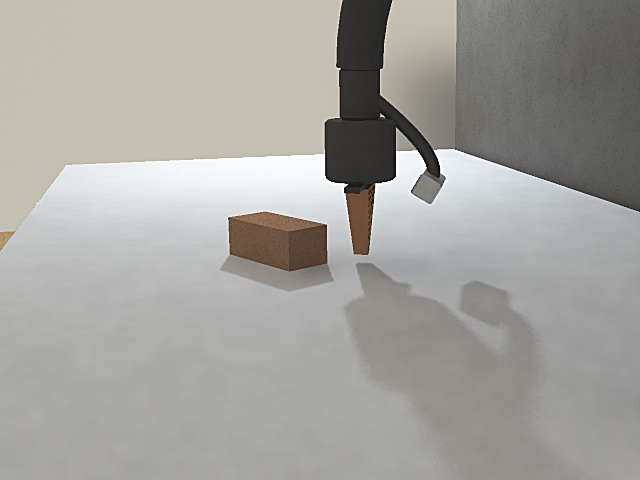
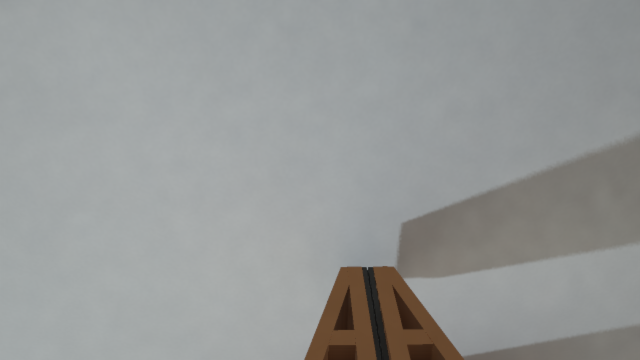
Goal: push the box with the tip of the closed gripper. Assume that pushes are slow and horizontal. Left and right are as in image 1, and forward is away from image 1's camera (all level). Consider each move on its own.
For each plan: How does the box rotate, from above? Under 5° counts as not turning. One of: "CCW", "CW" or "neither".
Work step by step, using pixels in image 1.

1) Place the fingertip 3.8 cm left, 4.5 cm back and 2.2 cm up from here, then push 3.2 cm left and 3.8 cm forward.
Center of mass: (276, 239)
Path: (325, 243) to (294, 235)
The line of the push goes through the center of mass.
That leaves almost no lever to turn it.
Answer: neither

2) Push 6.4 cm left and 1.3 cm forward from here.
Center of mass: (276, 239)
Path: (361, 253) to (300, 252)
The line of the push goes through the center of mass.
The fingertip meets that side 51° from head-on, so it slides along it, and the force ends up left of the center of mass.
That turns it clockwise.
Answer: CW

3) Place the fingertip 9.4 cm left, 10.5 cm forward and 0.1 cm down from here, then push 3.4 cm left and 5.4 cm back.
Center of mass: (276, 239)
Path: (277, 236) to (244, 246)
Looking along the push, its line passes 5.0 cm right of the center of mass.
Pushing on the right turns it counterclockwise.
Answer: CCW

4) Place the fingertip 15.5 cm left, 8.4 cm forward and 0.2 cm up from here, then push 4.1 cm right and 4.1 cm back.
Center of mass: (276, 239)
Path: (223, 237) to (256, 245)
Looking along the push, its line passes 0.1 cm left of the center of mass.
That leaves almost no lever to turn it.
Answer: neither

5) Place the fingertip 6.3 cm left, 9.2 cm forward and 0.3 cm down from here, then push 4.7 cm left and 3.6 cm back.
Center of mass: (276, 239)
Path: (303, 239) to (260, 246)
Looking along the push, its line passes 4.2 cm right of the center of mass.
Pushing on the right turns it counterclockwise.
Answer: CCW

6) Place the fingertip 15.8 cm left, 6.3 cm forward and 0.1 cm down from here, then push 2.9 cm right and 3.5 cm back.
Center of mass: (276, 239)
Path: (218, 244) to (241, 251)
Looking along the push, its line passes 2.5 cm right of the center of mass.
Pushing on the right turns it counterclockwise.
Answer: CCW
